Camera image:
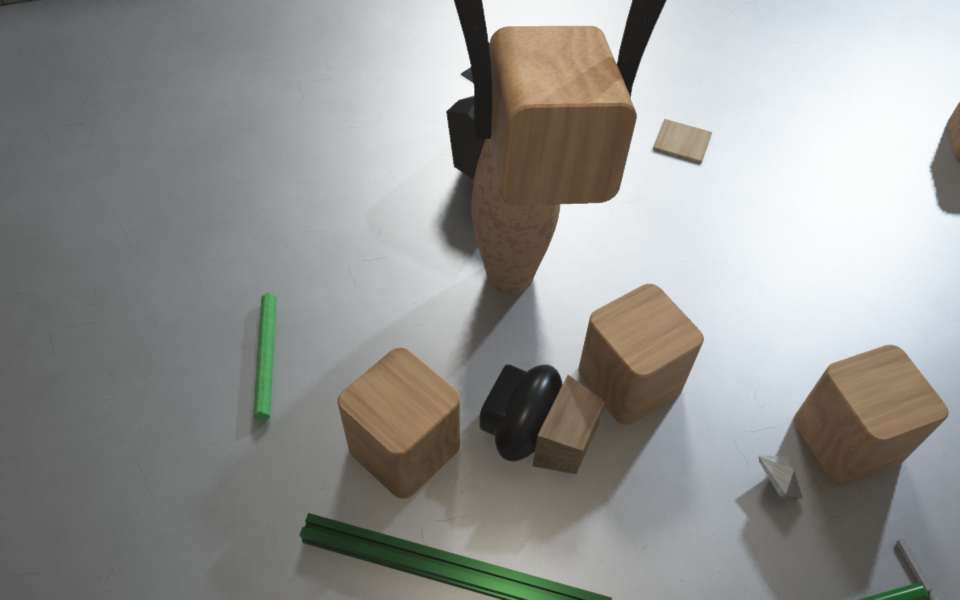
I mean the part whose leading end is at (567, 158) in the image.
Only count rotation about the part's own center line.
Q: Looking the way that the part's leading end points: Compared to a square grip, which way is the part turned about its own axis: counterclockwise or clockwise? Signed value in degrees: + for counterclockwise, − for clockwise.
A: +3

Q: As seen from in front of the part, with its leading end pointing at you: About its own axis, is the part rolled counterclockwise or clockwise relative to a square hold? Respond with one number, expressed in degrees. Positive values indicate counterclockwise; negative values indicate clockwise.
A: -3
